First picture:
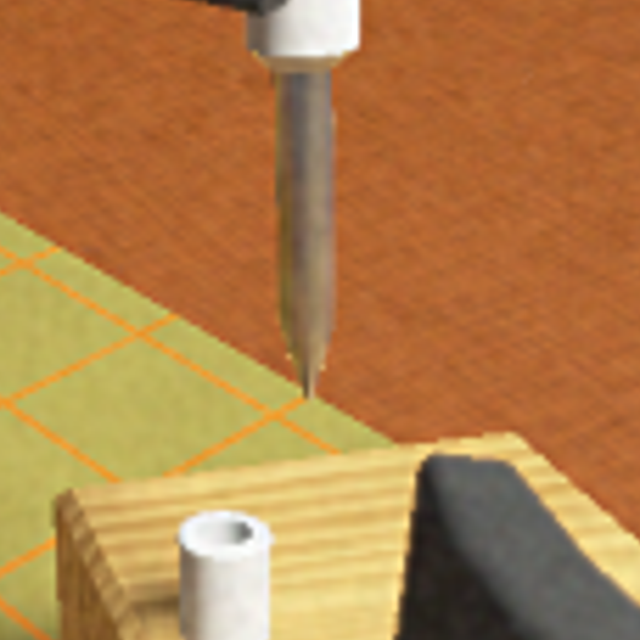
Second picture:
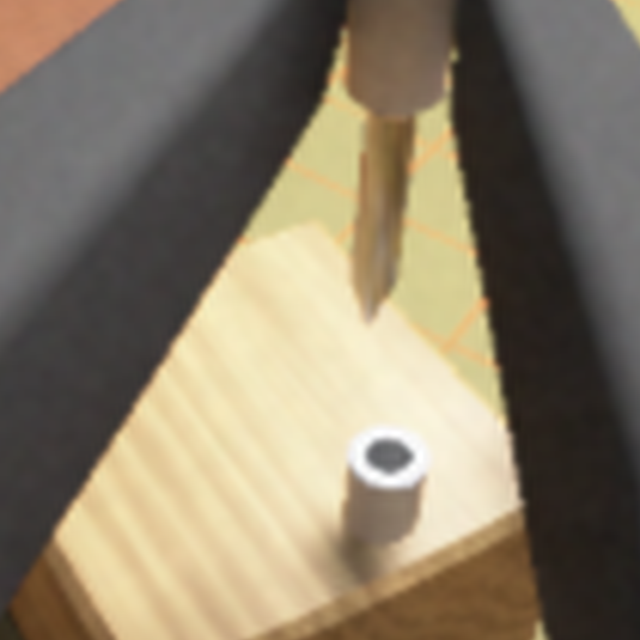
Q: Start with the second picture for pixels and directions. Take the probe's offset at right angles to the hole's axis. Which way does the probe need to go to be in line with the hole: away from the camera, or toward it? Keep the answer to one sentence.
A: It needs to go toward the camera.
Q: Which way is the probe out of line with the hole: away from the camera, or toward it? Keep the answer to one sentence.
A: It is out of line away from the camera.
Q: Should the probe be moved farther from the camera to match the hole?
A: No
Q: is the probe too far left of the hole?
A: yes
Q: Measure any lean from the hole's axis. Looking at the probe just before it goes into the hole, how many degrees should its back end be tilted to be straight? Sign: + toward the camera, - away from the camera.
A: -2°
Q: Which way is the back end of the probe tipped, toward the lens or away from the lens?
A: Toward the lens
